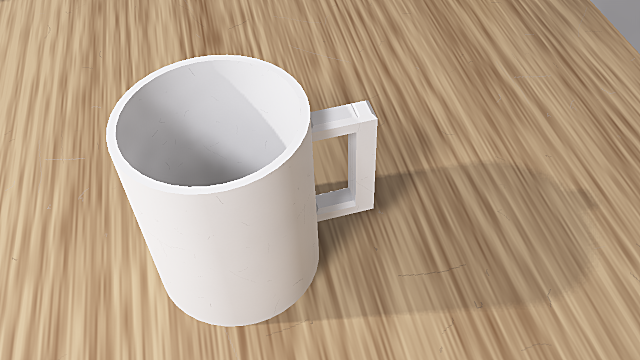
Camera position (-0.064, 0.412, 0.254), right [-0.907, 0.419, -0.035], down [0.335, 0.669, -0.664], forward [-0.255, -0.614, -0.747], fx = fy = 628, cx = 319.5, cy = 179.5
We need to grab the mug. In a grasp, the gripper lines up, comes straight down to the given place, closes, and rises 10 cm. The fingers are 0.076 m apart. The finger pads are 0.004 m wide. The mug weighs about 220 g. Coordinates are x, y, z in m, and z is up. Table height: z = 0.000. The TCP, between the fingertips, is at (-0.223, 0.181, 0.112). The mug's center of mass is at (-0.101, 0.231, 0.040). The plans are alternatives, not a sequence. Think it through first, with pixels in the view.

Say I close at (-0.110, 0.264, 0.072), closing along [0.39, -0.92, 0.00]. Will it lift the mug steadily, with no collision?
Open fingertips: (217, 152) and (360, 253)
Their height above the table: 0.072 m
Way in: clear.
The fingers overlap it by 0.020 m from their tips.
Width at the pads: 0.003 m
Once gripped, the pads press on it about 5° from head-on.
Weight: about 220 g
Center of mass: (242, 201), 0.034 m horizontally from the middle of where it's gripped
The pads can hold that.
Answer: Yes.

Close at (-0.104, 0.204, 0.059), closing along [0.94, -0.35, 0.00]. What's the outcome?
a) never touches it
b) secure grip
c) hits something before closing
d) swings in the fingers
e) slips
Open fingertips: (137, 136) and (305, 123)
Their height above the table: 0.059 m
Way in: clear.
The fingers overlap it by 0.033 m from their tips.
They meet a corner or a slope.
That's too steep for friction to hold.
Answer: e
